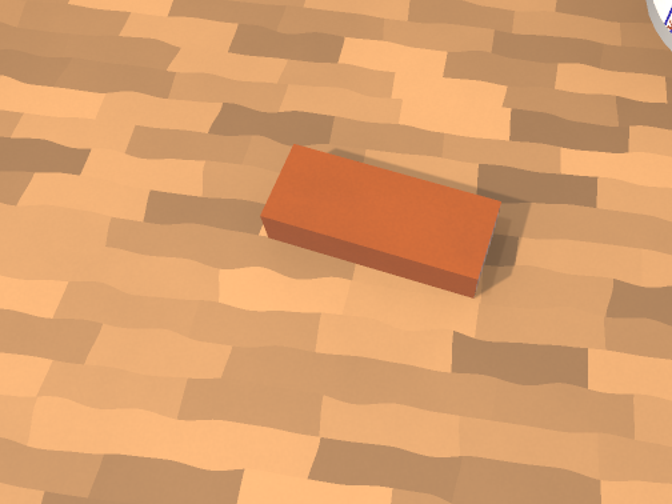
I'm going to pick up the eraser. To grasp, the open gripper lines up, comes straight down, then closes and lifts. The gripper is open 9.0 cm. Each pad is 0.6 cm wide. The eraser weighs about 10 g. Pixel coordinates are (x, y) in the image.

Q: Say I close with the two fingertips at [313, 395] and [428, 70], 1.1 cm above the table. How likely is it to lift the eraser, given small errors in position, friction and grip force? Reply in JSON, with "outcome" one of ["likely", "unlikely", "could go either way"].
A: {"outcome": "could go either way"}
